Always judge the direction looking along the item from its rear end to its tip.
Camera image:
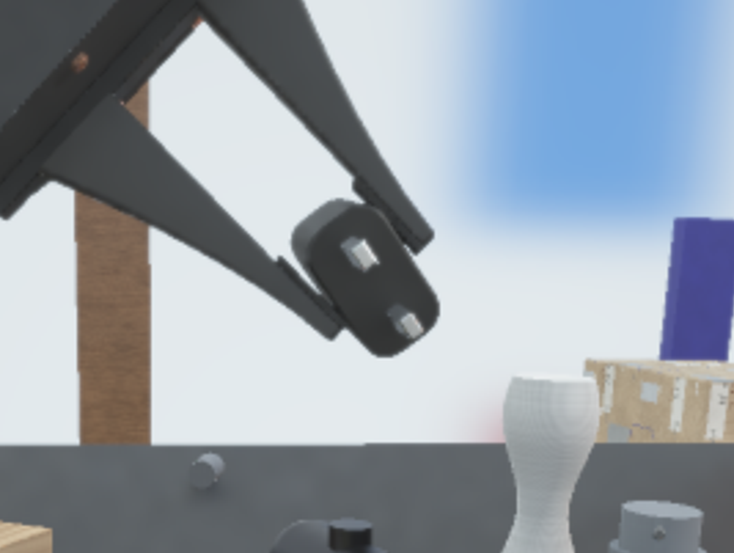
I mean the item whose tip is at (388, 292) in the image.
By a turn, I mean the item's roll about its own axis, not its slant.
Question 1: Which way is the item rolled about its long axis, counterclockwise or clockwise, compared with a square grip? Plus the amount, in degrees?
counterclockwise, 8.5 degrees
